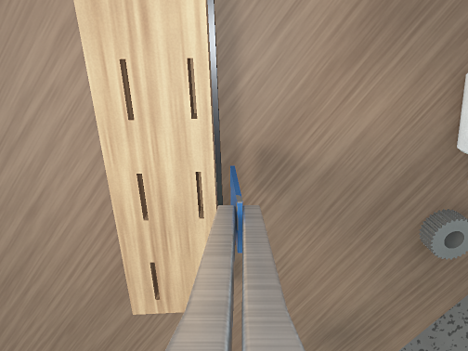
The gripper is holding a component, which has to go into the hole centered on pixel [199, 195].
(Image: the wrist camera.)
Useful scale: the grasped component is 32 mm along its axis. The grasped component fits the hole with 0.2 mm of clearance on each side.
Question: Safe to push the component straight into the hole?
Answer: Not yet. Swing the component's rear end 5 degrees left and 6 degrees towards the camera, pivoting on its leading end. Move the component 15 mm left and 5 mm away from the camera. Then guide it straight in.
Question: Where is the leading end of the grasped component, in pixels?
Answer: (232, 188)
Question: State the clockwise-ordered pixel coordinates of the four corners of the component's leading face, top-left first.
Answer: (230, 165), (234, 165), (235, 210), (230, 210)
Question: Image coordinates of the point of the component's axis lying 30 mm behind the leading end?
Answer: (239, 226)
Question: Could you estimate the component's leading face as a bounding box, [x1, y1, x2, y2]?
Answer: [230, 165, 235, 210]
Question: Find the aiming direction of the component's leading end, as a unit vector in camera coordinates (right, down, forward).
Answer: [-0.12, -0.48, 0.87]
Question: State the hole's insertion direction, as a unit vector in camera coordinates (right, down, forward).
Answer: [-0.05, -0.39, 0.92]
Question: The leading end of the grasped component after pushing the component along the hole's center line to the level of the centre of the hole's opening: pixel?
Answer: (232, 187)
